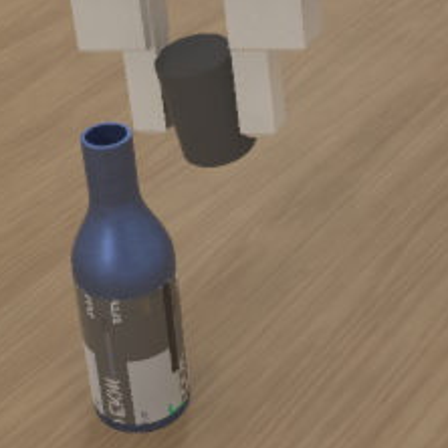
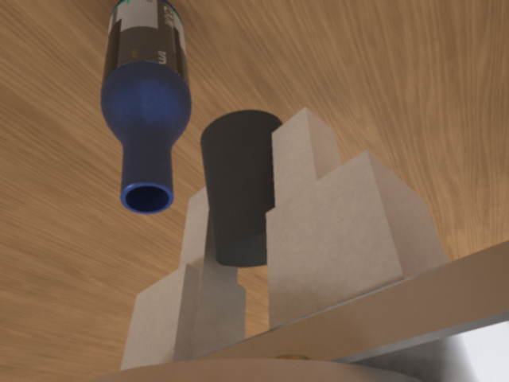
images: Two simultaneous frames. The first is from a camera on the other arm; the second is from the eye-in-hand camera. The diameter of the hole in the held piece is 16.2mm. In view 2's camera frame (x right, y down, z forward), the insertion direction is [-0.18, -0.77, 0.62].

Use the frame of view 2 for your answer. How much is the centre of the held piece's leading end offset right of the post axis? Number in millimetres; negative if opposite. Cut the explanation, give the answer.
26.2
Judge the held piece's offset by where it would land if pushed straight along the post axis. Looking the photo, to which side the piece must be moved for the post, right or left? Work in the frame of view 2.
Left
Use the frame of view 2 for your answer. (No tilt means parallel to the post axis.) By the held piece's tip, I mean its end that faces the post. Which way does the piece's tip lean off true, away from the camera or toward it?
Toward
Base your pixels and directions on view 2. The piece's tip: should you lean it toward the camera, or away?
away
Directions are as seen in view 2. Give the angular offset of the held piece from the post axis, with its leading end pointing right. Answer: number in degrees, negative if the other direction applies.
-1
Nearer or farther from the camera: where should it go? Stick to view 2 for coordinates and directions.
farther
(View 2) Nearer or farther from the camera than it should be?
nearer
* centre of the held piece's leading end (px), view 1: [219, 144]
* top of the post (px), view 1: [106, 134]
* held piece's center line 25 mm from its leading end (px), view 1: [196, 67]
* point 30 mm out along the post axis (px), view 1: [93, 40]
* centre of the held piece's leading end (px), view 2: [242, 137]
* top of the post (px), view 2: [147, 199]
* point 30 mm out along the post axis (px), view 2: [147, 297]
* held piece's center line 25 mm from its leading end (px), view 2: [261, 232]
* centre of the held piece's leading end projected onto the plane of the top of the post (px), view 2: [239, 125]
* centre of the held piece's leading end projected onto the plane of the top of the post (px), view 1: [220, 157]
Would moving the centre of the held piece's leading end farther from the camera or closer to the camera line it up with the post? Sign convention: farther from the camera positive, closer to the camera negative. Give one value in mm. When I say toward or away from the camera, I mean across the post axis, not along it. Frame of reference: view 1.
19.2
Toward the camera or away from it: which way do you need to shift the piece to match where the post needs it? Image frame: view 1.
Away
